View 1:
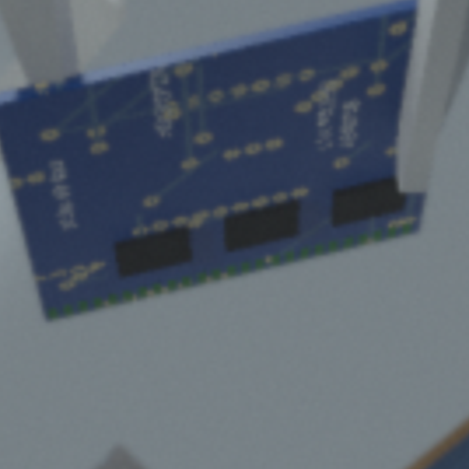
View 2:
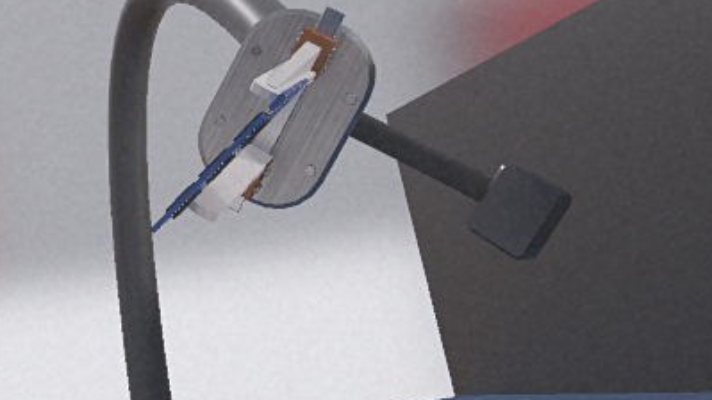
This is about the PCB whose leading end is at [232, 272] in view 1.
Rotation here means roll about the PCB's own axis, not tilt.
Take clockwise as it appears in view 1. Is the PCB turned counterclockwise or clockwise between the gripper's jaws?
Counterclockwise

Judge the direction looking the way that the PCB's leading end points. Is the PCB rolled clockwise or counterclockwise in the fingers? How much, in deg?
Counterclockwise, 15.4 deg

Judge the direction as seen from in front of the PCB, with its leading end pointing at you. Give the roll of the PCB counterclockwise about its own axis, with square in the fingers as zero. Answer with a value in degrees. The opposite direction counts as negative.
-15.4

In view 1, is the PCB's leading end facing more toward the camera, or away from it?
Away

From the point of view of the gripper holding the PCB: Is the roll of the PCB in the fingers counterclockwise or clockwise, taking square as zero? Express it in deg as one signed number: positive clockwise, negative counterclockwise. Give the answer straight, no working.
-15.4
